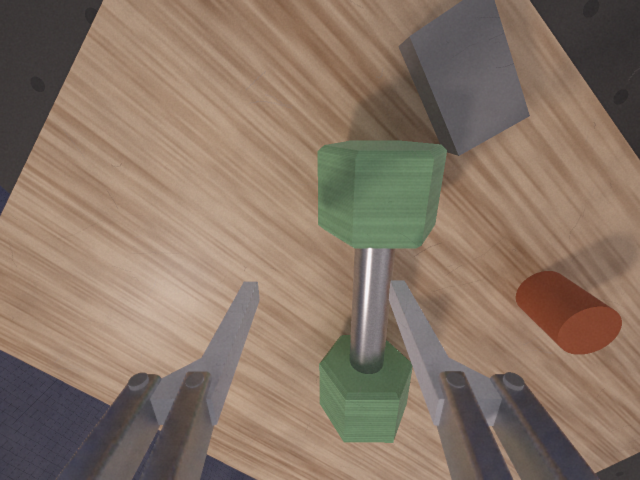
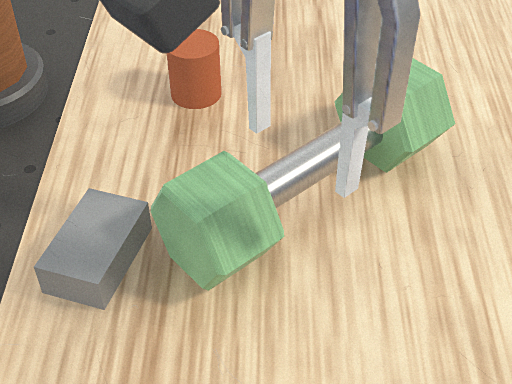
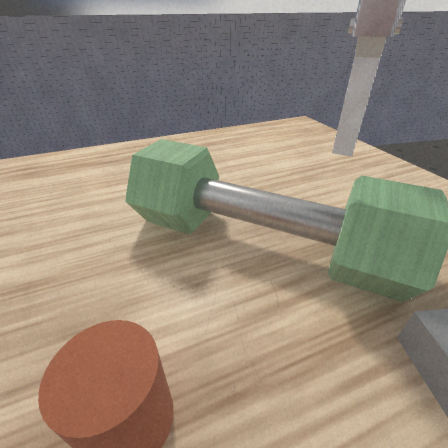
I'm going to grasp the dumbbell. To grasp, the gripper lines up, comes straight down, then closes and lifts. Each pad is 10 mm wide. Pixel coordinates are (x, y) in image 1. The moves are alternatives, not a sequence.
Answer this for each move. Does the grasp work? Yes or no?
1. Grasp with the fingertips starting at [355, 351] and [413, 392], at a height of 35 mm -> No
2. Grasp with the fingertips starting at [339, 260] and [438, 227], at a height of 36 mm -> No
